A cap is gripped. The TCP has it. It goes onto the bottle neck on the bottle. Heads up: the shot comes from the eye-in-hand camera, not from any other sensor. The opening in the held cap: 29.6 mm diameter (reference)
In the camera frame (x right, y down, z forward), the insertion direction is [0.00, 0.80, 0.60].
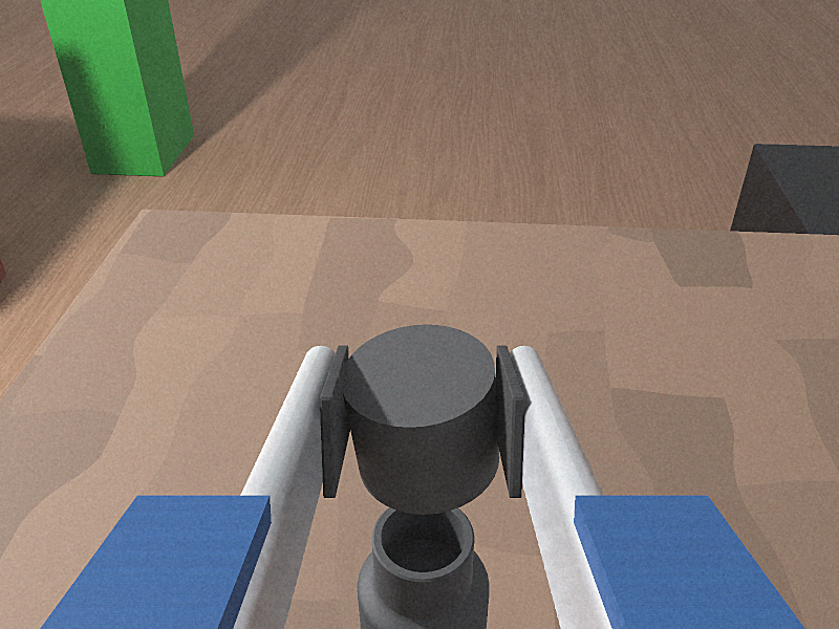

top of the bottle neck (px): x=423, y=535
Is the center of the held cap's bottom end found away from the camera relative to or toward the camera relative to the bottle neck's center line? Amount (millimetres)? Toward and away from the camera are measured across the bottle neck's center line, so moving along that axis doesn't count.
toward, 8 mm
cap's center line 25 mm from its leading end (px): x=418, y=380
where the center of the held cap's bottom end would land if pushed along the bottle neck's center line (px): x=428, y=559
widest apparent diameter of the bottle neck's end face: 98 px
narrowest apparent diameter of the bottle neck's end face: 82 px
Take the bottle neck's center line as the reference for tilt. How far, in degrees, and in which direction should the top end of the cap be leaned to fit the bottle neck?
5° to the right
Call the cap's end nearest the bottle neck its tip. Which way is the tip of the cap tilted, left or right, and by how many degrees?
Right, 5 degrees
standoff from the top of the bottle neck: 40 mm
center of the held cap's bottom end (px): x=428, y=458
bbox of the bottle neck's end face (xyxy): [373, 496, 472, 578]
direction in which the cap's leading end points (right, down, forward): [0.10, 0.80, 0.60]
